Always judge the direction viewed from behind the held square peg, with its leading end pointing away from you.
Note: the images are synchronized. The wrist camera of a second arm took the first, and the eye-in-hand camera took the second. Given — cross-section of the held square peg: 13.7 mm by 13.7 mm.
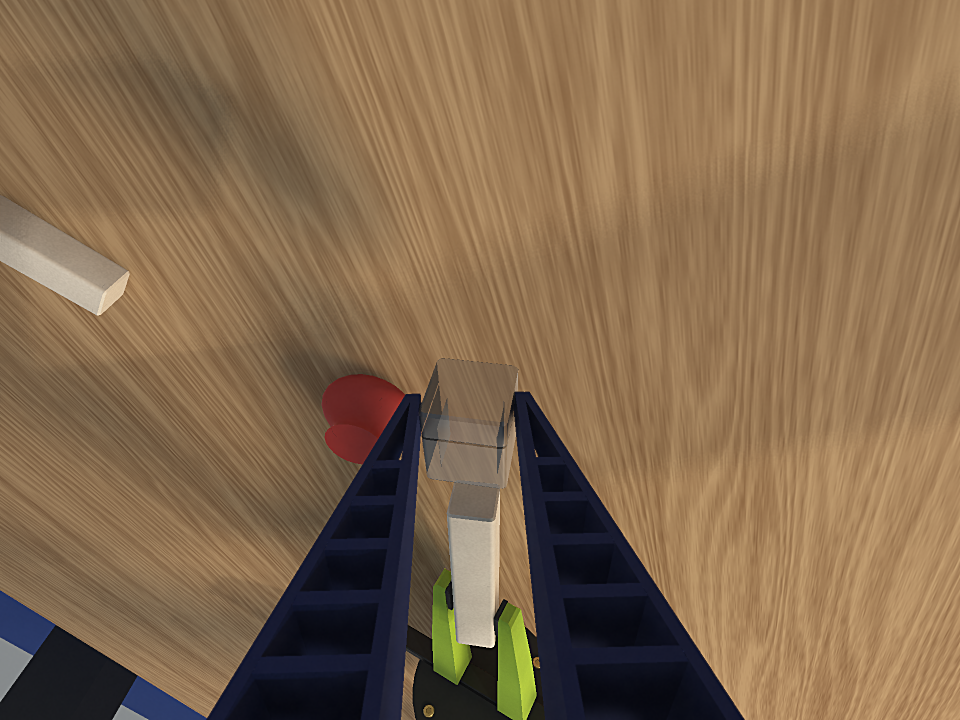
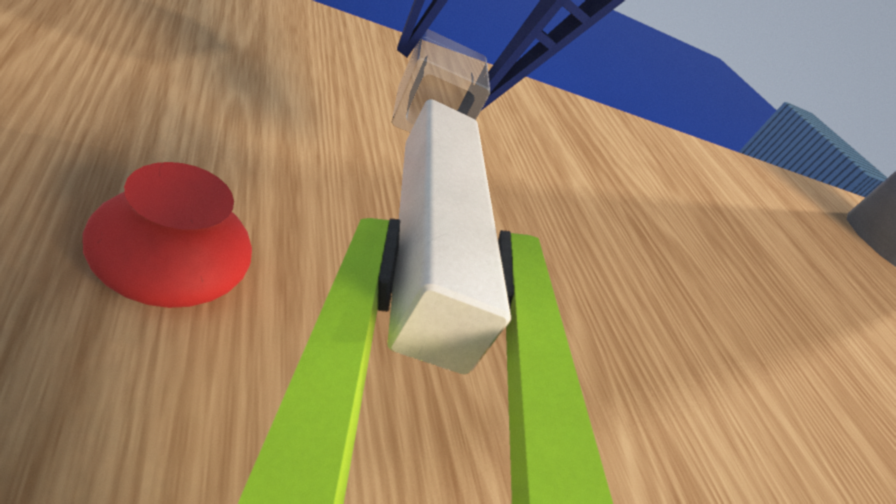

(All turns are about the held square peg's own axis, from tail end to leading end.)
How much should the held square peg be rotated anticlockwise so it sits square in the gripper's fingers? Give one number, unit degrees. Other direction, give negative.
21

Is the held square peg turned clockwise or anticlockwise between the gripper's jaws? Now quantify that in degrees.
Clockwise, 21°
